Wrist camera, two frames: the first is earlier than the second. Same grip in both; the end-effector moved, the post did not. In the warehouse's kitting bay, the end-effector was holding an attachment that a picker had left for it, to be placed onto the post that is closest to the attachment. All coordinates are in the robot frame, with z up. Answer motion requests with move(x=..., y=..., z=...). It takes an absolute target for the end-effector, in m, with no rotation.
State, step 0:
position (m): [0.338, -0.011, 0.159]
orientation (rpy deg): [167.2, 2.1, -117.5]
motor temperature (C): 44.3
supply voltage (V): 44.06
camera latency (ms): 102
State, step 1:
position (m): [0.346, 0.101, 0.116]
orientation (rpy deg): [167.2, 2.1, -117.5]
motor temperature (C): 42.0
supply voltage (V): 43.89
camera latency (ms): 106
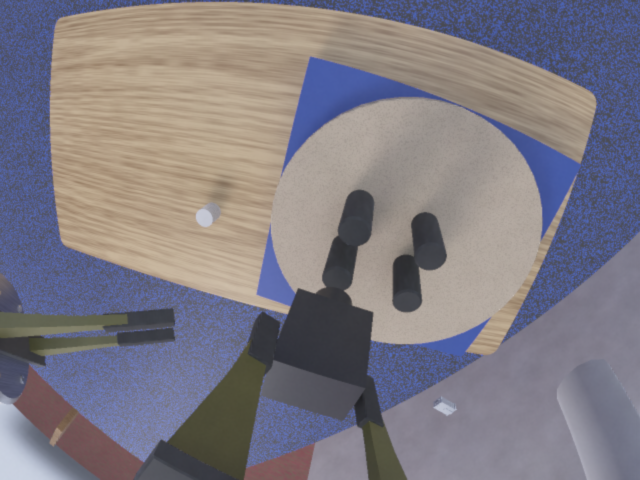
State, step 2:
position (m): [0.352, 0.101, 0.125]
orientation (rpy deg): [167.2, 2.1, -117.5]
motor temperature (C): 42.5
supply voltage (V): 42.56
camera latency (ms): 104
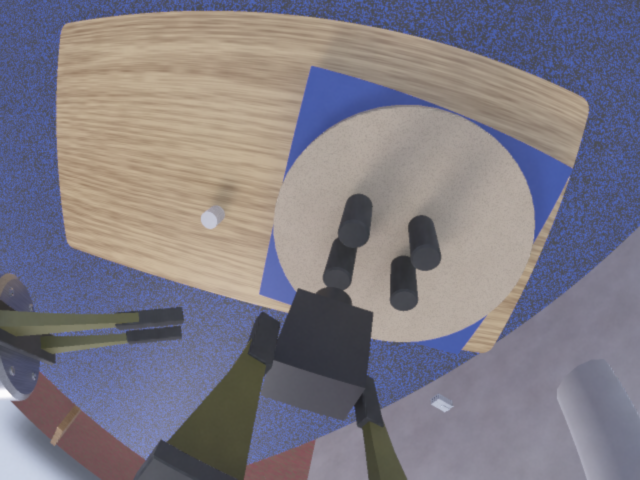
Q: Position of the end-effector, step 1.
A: [0.346, 0.101, 0.116]
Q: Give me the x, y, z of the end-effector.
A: [0.352, 0.101, 0.125]
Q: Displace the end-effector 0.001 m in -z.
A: move(x=0.352, y=0.101, z=0.124)
